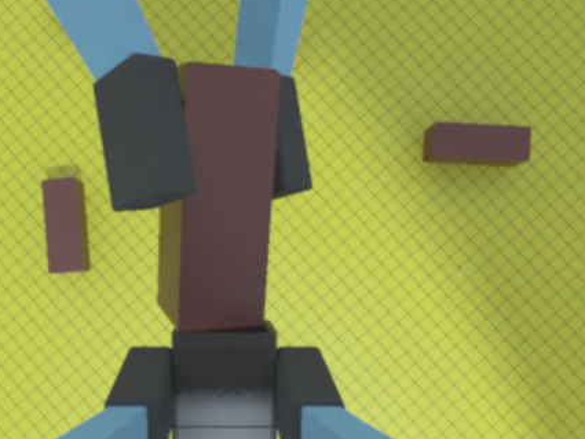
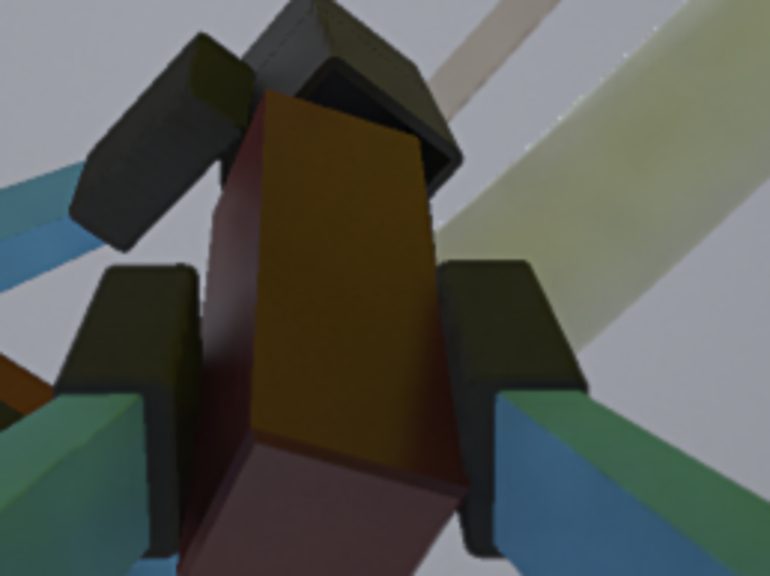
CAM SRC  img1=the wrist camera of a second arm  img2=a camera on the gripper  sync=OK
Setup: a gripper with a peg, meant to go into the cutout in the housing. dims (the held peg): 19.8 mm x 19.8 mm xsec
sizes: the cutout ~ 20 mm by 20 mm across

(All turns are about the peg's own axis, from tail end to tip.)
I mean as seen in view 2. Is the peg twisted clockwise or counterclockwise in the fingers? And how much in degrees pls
22° clockwise
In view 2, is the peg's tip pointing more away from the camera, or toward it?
Away
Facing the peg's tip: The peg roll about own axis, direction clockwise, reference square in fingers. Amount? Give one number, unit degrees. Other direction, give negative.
-22
